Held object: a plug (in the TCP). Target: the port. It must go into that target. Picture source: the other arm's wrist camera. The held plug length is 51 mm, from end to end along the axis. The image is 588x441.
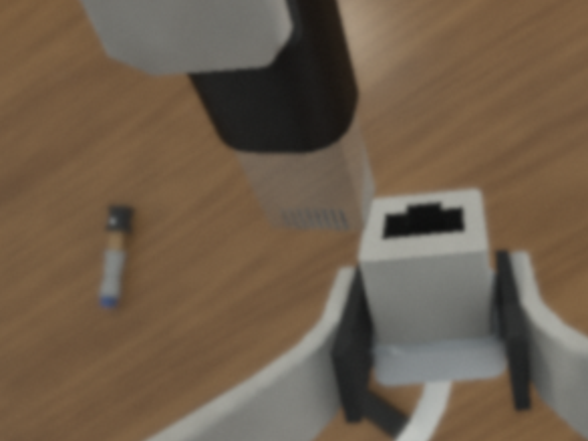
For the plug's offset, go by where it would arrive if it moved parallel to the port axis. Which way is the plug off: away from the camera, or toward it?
toward
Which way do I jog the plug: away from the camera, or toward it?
away
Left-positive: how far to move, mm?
-12.7 mm
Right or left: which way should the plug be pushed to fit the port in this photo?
It should be pushed to the right.
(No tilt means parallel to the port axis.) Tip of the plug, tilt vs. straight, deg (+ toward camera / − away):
-19°
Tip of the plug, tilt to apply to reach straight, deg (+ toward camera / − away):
19°
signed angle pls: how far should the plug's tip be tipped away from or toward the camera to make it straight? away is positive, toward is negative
-19°
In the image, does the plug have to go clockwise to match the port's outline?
No.
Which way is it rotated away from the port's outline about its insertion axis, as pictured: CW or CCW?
CW
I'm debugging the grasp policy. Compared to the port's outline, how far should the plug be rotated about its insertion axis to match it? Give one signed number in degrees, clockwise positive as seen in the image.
-8°
